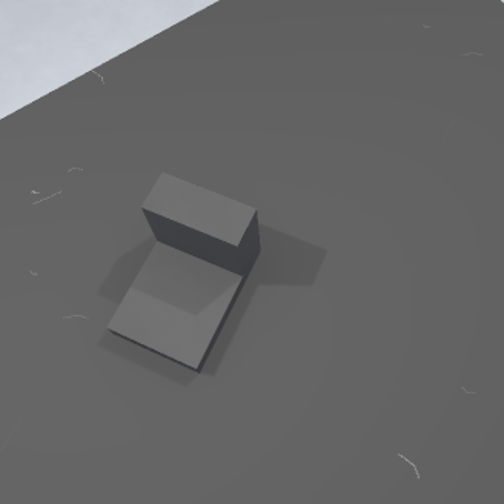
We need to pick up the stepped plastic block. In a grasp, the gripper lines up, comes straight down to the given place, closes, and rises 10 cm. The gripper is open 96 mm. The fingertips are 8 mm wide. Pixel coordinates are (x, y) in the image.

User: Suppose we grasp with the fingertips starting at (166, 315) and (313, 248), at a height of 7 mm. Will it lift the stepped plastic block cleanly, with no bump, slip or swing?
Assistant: No.
